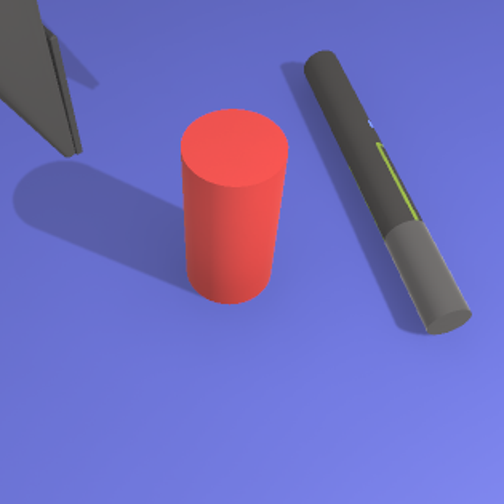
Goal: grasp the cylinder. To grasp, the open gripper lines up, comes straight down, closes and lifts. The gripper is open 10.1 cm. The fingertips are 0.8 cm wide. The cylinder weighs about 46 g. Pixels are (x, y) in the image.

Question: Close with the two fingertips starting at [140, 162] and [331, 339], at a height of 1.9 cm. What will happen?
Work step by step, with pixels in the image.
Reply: Way in: clear.
The fingers overlap it by 4.4 cm from their tips.
Width at the pads: 3.1 cm
Once gripped, the pads press on it head-on.
Weight: about 46 g
Center of mass: [231, 214], 0.2 cm horizontally from the middle of where it's gripped
The pads can hold that.
Answer: It's held firmly, and lifts cleanly.
